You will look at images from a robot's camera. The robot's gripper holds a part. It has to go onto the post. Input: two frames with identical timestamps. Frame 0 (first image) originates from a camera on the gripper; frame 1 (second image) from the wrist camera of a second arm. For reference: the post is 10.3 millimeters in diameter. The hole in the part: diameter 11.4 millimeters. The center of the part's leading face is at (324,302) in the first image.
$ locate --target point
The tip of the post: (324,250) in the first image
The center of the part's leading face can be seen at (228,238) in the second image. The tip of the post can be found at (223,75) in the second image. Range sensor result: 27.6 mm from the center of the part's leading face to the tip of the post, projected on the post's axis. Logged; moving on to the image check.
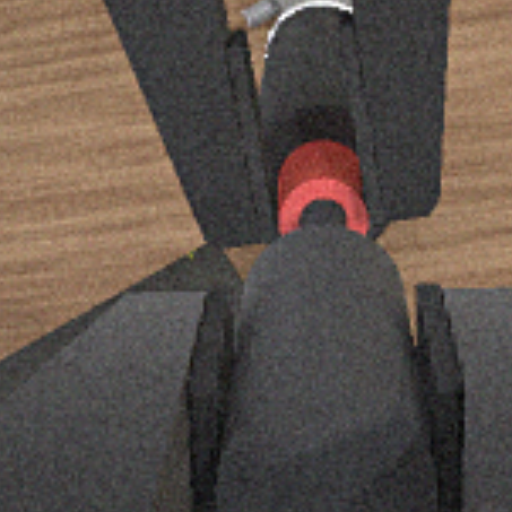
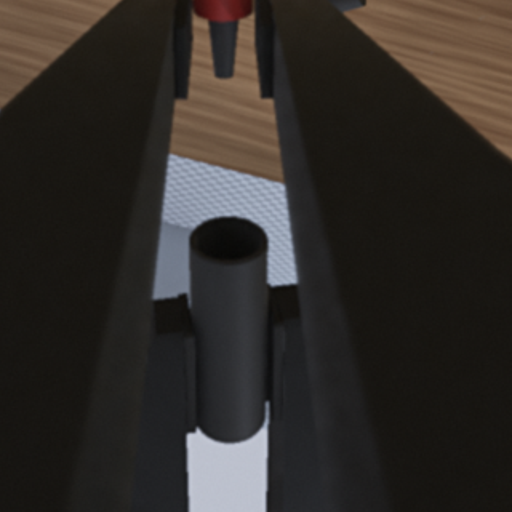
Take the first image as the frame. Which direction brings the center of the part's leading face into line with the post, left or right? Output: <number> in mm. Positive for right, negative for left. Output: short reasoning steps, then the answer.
Leading end at (324,302), post at (324,250)
Gap along the axis ≈ 27.6 mm
Pushed straight on, it lands at (322,214)
Its miss has a component of 0.6 px left
Scale that way ≈ 10.22 px/mm
Offset = 0.6 / 10.22 = 0.1 mm
Answer: 0.1
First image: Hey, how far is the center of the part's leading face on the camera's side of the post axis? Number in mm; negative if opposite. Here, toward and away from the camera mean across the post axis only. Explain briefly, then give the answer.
The first image: leading end at (324,302), post at (324,250)
The second image: leading end at (228,238), post at (223,75)
Let g be the gap along the axis, d the offset away from the first image's camera, and s the offset to the right in the first image
s ≈ -0.1 mm
In the first image it looks 4.2 mm out along the axis: 0.28 g + 0.96 d = 4.2
In the second image it looks 26.7 mm out along the axis: 0.91 g - 0.4 d - 0.06 s = 26.7
Solving: g = 27.7 mm, d = -3.7 mm
Answer: 3.7
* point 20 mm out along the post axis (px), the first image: (325,315)
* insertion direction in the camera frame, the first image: [0.01, -0.31, 0.95]
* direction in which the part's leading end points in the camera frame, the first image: [0.01, -0.31, 0.95]
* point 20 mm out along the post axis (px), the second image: (224,185)
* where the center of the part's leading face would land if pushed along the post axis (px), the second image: (227,84)
